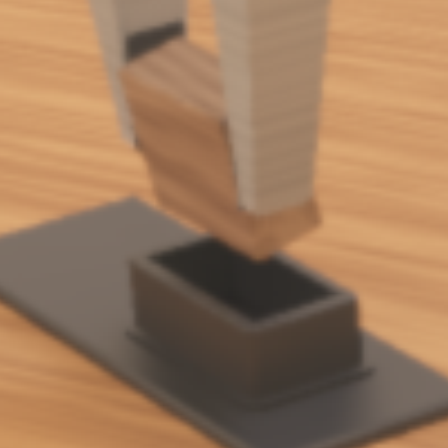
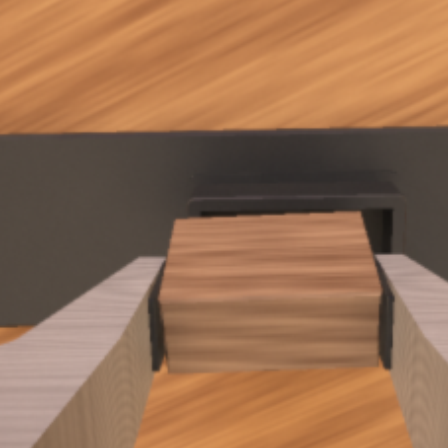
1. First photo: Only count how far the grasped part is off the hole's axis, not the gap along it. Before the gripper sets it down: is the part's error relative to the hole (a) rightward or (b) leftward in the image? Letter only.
a

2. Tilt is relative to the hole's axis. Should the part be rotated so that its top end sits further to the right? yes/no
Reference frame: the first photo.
yes

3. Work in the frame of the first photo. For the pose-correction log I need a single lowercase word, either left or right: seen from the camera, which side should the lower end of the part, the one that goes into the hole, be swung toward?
left

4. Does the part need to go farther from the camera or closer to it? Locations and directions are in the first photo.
Closer to the camera, by 6.8 mm.

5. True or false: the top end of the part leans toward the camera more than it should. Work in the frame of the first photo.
True
